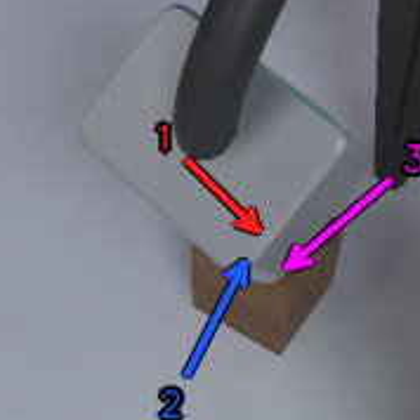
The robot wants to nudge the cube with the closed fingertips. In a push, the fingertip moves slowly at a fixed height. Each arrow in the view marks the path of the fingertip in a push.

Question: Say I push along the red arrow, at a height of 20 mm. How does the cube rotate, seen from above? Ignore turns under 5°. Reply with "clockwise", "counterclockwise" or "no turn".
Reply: clockwise
